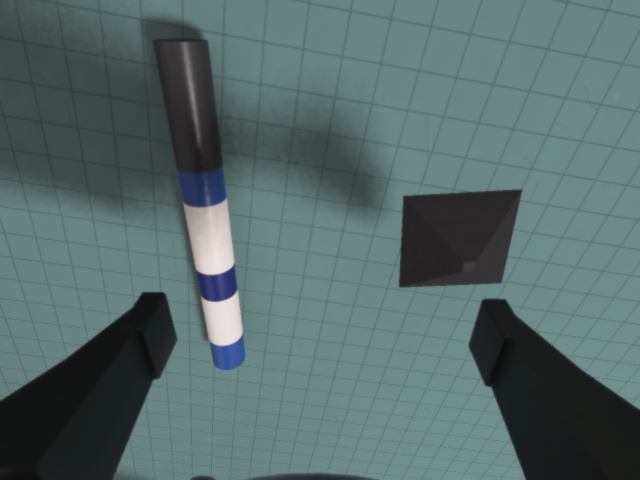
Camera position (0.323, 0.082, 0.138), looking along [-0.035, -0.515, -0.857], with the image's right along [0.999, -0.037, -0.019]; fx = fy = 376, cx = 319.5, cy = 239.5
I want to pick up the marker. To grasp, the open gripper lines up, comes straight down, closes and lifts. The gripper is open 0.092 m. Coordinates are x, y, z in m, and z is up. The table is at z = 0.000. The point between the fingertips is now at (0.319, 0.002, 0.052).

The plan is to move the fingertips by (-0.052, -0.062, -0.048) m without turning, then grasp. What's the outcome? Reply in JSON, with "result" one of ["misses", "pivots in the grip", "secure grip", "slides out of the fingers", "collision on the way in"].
{"result": "secure grip"}
